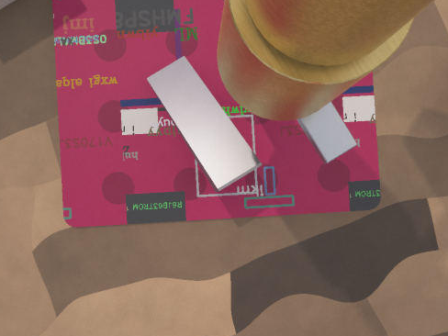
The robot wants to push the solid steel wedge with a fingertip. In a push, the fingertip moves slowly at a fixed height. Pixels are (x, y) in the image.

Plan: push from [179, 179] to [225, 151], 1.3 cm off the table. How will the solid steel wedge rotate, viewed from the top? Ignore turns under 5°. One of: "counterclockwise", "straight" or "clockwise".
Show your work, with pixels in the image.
In the image, it goes mostly right.
The center of mass is at [210, 137].
The push's line passes below the center of mass.
Pushing right, below the center of mass, turns it counterclockwise.
Answer: counterclockwise
